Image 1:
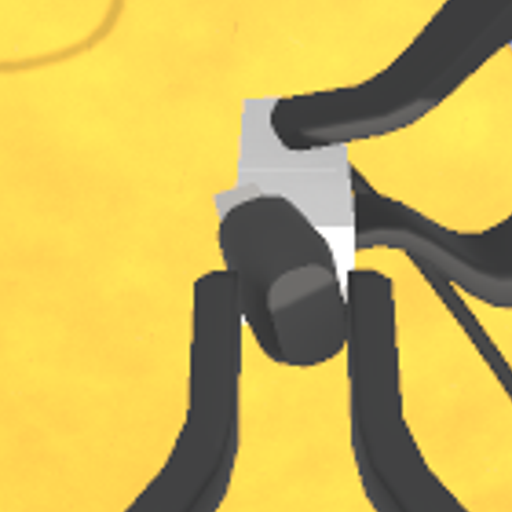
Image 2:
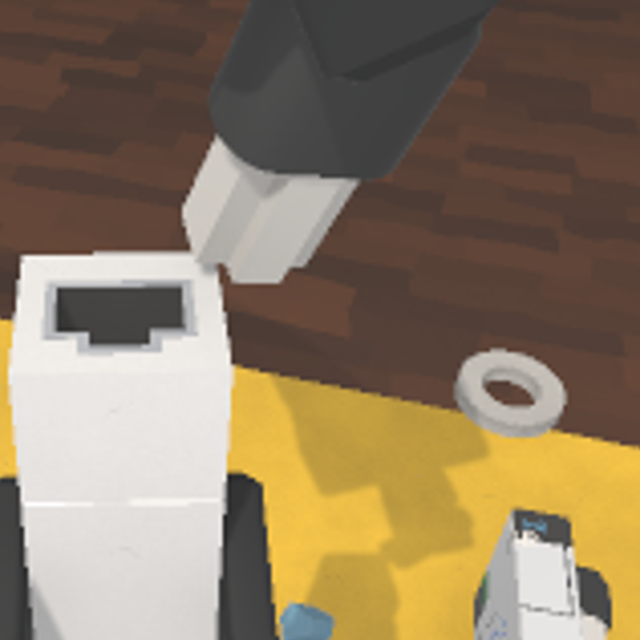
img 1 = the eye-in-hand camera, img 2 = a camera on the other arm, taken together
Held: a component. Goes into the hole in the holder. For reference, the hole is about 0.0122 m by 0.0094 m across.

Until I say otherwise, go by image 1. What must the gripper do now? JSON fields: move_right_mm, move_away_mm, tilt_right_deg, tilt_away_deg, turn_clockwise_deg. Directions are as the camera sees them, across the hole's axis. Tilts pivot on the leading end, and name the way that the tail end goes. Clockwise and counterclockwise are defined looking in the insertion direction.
{"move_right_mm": 8.3, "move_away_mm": 11.9, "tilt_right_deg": -15, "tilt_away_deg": 17, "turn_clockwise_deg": 11}
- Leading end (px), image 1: (242,222)
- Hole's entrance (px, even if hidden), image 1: (294,276)
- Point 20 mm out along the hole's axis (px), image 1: (295,365)
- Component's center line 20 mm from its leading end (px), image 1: (275,269)
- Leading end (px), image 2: (241,241)
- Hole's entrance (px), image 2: (119,308)
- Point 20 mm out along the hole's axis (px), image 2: (115,114)
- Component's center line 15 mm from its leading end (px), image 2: (301,131)
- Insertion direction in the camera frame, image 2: [0.02, 0.81, 0.59]
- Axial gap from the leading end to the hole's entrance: 2 mm
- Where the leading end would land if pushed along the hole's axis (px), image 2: (240,260)
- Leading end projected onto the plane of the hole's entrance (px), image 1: (243,213)
